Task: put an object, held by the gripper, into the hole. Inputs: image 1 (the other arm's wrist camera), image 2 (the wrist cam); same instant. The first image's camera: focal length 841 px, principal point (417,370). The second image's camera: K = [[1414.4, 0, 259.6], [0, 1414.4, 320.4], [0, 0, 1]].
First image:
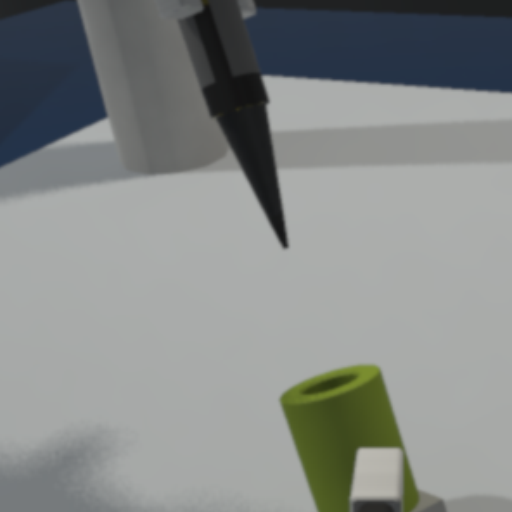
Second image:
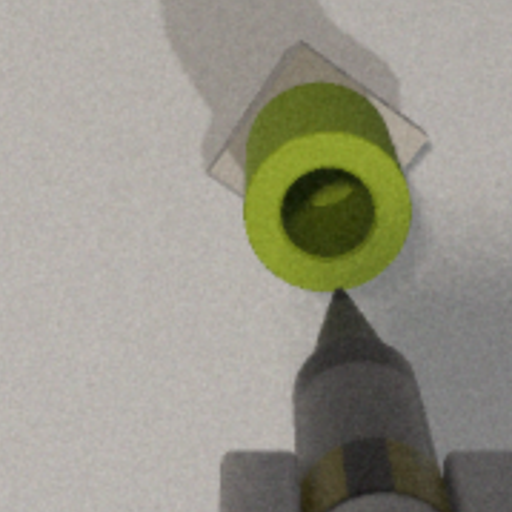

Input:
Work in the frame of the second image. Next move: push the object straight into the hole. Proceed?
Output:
Yes. It's lined up and straight, so slide it straight in.
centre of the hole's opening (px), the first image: (329,382)
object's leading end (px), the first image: (286,248)
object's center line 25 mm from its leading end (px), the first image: (258,165)
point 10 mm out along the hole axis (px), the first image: (319,352)
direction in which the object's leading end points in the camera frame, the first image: [0.28, 0.93, 0.24]
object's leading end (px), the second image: (339,291)
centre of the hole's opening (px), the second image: (327,214)
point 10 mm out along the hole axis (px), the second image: (330,230)
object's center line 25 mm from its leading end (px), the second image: (348,351)
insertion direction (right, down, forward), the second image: [0.00, -0.37, 0.93]
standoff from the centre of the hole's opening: 43 mm
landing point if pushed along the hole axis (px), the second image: (327,214)
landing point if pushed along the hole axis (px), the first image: (329,382)
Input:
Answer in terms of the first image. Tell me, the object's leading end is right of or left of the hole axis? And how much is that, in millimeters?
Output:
0 mm
